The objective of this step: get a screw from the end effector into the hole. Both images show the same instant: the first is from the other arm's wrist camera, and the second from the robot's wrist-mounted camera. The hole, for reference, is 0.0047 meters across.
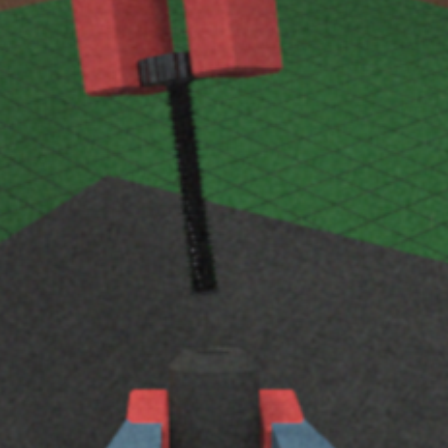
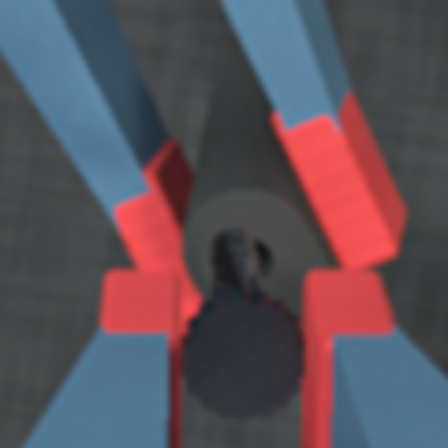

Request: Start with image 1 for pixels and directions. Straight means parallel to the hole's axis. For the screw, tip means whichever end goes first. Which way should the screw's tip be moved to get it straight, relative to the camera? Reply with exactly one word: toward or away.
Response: toward

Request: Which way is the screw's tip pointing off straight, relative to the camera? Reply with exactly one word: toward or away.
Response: away

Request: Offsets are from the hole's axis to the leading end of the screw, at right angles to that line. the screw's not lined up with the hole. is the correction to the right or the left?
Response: to the right

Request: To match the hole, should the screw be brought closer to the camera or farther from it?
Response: Farther

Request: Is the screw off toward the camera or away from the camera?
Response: toward the camera

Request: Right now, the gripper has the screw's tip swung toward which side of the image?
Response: Right
